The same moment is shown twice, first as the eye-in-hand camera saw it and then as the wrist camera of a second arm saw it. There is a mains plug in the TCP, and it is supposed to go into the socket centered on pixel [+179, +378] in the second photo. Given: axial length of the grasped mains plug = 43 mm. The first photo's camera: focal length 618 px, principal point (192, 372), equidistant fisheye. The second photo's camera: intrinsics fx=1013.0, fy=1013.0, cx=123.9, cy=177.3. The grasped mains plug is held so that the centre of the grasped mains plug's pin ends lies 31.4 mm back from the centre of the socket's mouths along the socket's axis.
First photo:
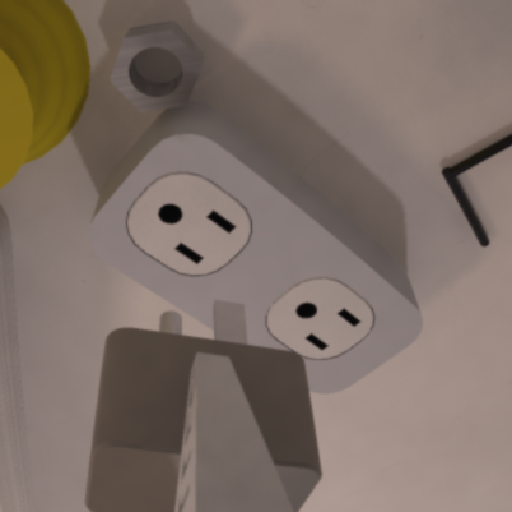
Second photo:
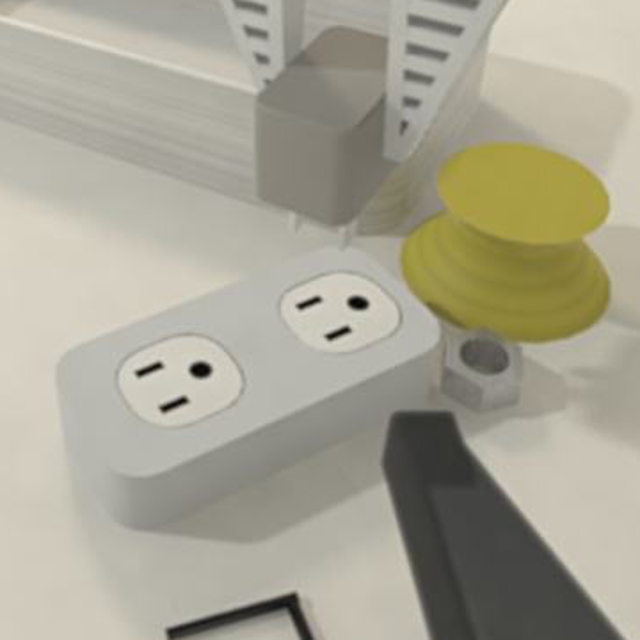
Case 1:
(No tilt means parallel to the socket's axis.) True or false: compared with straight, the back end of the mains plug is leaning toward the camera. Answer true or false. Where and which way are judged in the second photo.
true

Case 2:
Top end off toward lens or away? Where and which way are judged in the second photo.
toward

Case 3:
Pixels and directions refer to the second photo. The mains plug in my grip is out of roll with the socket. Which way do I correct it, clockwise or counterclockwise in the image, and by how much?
Clockwise, by 27°.

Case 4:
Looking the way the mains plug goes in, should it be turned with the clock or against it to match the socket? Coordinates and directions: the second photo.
With it

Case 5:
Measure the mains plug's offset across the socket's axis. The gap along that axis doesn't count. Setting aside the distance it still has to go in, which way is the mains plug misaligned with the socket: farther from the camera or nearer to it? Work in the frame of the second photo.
Farther

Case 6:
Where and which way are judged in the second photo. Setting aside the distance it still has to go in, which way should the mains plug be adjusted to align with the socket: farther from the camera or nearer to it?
Nearer

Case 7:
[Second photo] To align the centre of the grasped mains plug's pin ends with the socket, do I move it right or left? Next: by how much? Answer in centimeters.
3.51 cm left
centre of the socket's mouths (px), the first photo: (320, 321)
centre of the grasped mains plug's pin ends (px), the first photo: (198, 321)
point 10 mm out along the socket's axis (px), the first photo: (324, 345)
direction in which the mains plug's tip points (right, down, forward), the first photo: [0.00, -0.74, 0.67]
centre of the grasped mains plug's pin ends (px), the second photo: (331, 222)
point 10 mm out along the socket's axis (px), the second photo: (179, 350)
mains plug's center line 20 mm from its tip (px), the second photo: (335, 157)
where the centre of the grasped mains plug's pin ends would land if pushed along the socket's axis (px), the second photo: (322, 315)
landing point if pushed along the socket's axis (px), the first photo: (202, 238)

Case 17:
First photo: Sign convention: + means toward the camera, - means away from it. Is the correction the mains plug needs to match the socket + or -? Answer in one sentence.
The correction is -.

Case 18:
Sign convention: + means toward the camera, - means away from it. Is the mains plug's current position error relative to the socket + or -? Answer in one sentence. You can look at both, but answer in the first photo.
The error is +.
